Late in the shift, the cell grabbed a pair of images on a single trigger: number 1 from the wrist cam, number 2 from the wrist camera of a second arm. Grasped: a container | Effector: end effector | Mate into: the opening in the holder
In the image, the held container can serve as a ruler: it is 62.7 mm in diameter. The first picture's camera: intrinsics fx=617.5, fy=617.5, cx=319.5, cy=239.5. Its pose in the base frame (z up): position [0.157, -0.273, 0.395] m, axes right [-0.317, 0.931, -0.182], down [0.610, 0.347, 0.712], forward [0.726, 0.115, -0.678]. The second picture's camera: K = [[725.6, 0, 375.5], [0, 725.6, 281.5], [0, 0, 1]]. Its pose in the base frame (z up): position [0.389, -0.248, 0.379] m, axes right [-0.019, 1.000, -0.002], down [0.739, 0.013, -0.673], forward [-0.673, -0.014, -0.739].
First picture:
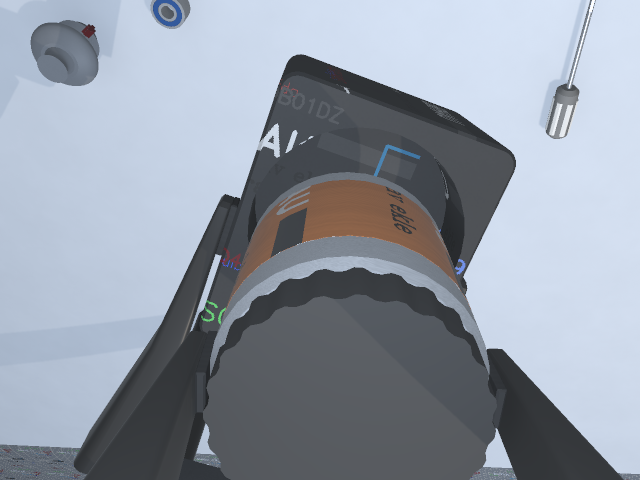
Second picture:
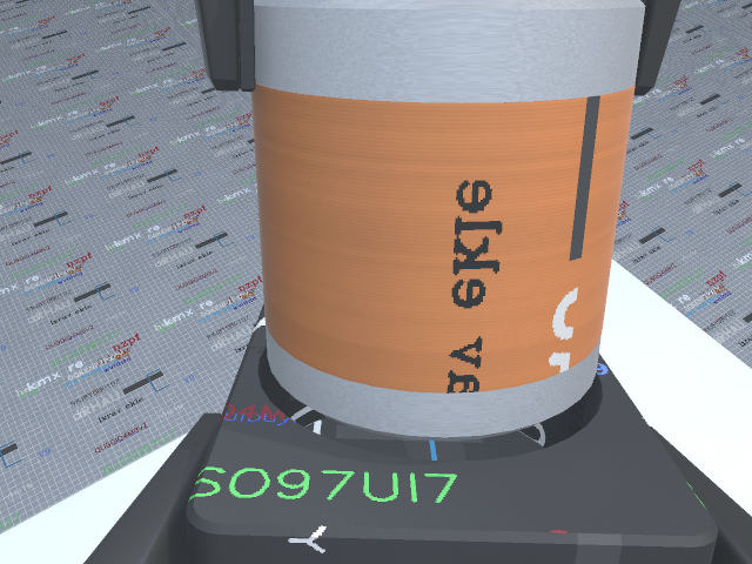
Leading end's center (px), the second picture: (429, 353)
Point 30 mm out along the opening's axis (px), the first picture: (363, 272)
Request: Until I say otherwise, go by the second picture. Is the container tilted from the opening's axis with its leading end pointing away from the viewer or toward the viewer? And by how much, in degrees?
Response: 3° away
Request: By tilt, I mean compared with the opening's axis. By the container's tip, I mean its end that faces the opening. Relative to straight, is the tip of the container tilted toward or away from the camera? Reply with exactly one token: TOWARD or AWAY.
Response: AWAY
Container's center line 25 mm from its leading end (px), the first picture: (346, 301)
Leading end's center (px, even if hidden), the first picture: (346, 264)
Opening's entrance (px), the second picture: (428, 364)
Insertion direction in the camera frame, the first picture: [-0.02, -0.35, 0.93]
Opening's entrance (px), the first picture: (356, 235)
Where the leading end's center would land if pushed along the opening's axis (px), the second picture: (427, 383)
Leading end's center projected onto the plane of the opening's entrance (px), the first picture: (344, 257)
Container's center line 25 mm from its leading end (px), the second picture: (433, 232)
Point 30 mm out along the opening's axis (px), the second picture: (437, 226)
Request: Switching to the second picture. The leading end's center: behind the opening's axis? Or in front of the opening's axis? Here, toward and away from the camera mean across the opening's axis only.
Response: In front
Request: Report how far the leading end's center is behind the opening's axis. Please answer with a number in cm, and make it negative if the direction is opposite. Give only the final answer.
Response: -0.8
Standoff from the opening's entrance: 0.6 cm
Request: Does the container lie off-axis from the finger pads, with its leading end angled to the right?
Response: Yes
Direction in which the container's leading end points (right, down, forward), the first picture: [0.03, -0.38, 0.92]
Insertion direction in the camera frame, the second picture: [-0.04, 0.94, 0.34]
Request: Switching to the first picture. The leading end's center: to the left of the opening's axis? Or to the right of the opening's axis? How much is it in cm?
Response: 0.5 cm left
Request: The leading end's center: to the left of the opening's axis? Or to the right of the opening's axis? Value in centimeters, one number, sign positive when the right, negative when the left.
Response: -0.5
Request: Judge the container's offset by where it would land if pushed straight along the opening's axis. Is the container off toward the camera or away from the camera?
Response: away from the camera
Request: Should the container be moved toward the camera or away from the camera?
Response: toward the camera
